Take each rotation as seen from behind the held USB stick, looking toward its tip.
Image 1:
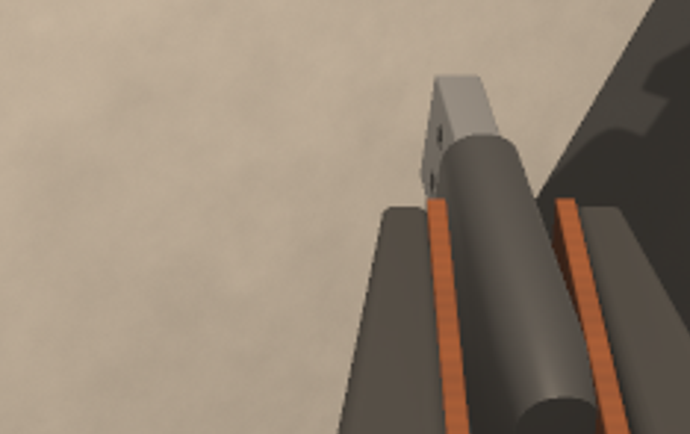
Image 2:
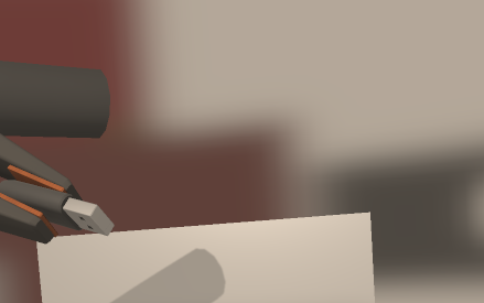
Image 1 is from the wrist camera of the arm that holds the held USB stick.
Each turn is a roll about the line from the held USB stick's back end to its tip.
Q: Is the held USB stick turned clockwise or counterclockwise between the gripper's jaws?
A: Clockwise
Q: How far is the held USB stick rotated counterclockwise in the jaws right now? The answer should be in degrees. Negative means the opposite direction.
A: -6
